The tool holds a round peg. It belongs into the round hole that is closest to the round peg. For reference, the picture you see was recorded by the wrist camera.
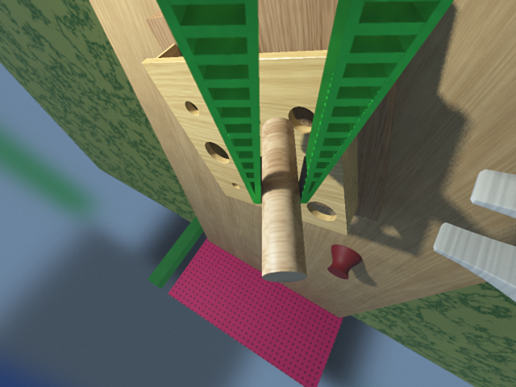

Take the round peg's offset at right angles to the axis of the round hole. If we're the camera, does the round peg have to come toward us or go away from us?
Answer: toward us

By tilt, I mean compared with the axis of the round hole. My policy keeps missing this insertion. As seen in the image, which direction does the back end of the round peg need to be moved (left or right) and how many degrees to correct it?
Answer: Left, 27 degrees

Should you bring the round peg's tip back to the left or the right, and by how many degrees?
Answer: The right, 27°

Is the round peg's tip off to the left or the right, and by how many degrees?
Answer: The left, 27°

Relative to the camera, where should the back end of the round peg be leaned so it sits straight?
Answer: Away from the camera

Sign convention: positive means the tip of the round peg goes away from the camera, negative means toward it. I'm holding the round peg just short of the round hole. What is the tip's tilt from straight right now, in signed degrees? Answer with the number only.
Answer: 13

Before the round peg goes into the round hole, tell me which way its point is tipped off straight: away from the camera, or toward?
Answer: Away

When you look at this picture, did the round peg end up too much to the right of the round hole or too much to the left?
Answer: left

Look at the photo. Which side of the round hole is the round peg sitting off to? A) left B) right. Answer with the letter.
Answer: A

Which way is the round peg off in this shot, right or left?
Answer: It's off to the left.
